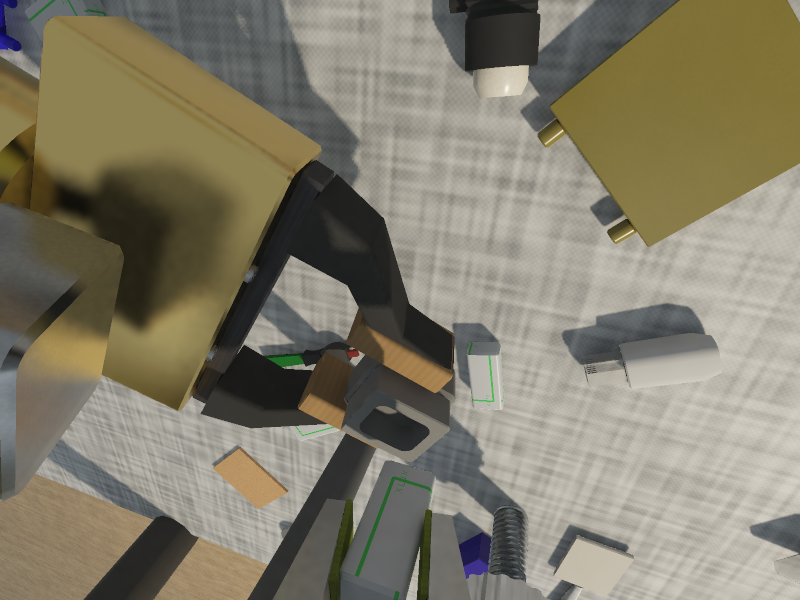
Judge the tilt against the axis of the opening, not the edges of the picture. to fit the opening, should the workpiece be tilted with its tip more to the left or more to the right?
left

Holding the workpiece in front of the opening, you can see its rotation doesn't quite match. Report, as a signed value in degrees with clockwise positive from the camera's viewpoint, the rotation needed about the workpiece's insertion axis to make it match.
+29.2 degrees

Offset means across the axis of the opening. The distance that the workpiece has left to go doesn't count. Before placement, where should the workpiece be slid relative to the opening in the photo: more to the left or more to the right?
It should be slid more to the left.

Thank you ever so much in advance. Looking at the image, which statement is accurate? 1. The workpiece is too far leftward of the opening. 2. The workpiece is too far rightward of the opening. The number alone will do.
2

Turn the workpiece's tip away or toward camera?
toward

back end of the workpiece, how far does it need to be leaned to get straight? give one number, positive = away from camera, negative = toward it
+6.1°

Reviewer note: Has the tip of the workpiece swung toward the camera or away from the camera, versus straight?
The tip has swung 6.1° away from the camera.

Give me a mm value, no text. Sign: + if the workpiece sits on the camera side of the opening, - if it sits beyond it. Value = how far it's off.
-6.4

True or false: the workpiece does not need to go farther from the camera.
True

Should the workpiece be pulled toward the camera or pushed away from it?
pulled
